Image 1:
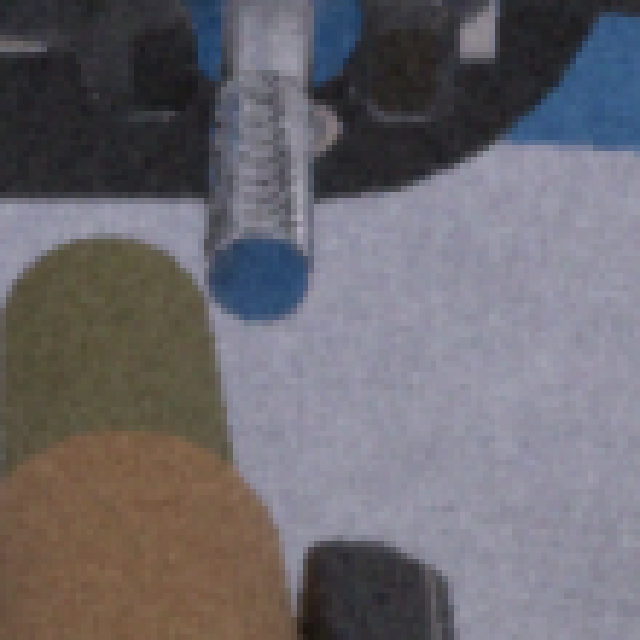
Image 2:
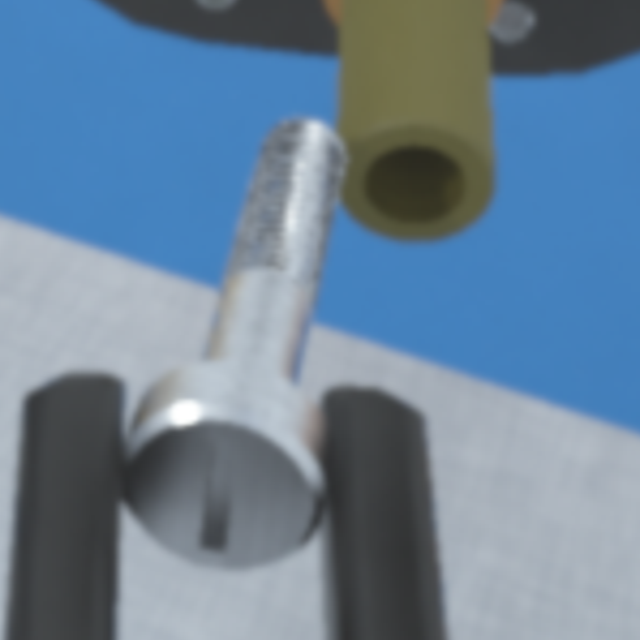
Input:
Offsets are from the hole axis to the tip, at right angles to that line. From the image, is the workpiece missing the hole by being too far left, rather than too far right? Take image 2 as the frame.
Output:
Yes
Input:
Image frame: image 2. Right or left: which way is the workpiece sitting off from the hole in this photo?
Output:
left
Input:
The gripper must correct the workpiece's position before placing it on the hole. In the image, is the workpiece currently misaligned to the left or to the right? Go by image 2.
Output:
To the left
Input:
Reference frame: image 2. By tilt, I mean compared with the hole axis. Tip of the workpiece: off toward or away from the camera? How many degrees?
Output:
Away, 8°
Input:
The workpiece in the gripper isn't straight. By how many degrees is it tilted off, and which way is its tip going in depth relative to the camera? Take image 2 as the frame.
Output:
8°, tip away from the camera
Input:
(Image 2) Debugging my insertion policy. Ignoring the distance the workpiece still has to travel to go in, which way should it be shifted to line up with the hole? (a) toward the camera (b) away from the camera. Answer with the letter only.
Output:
b
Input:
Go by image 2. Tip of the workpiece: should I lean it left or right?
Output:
Left.
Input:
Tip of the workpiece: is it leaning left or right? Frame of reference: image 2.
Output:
Right.
